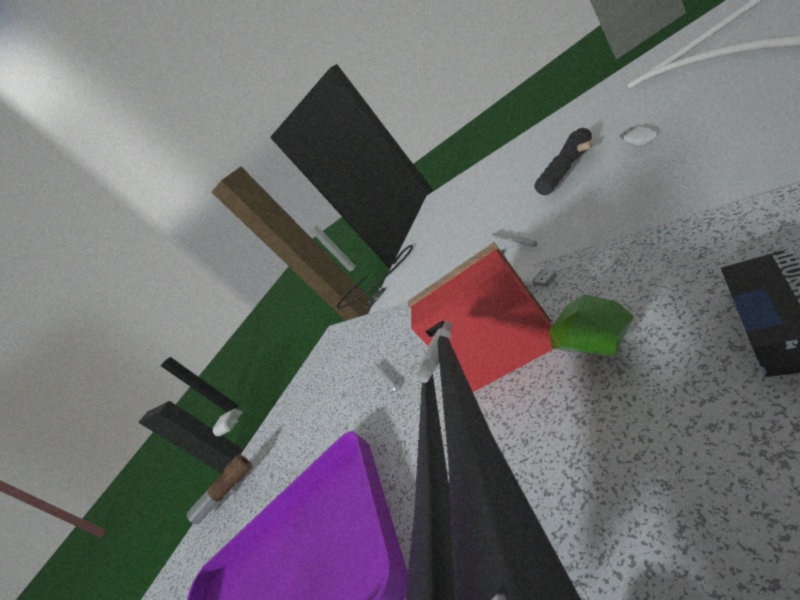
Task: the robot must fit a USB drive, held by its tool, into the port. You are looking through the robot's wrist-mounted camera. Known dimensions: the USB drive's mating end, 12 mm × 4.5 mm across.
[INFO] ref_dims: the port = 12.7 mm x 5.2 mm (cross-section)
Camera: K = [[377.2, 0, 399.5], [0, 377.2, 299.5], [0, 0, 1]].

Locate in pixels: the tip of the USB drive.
(444, 330)
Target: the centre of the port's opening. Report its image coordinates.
(436, 329)
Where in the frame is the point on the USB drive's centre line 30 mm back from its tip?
(430, 360)
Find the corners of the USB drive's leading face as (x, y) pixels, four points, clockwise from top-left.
(445, 319), (453, 324), (443, 341), (436, 337)
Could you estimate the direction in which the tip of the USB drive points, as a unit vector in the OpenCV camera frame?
[0.31, -0.38, 0.87]
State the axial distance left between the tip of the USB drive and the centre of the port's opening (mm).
22 mm
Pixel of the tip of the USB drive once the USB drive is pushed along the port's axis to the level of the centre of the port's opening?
(441, 308)
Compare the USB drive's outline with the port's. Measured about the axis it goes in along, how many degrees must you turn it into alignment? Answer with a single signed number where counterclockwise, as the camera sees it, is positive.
-29 degrees
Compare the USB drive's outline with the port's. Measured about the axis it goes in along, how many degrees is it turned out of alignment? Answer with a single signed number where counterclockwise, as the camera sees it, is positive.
+29 degrees
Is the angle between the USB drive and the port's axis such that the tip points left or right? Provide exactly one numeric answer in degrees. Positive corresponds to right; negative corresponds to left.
+16
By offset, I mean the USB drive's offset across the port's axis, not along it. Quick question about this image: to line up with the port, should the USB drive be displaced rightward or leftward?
It should be displaced leftward.
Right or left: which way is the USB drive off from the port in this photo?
It's off to the right.
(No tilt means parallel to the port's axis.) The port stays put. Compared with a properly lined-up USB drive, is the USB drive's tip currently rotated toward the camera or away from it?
The tip is rotated 10° away from the camera.
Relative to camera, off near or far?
Near
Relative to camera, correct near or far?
Far
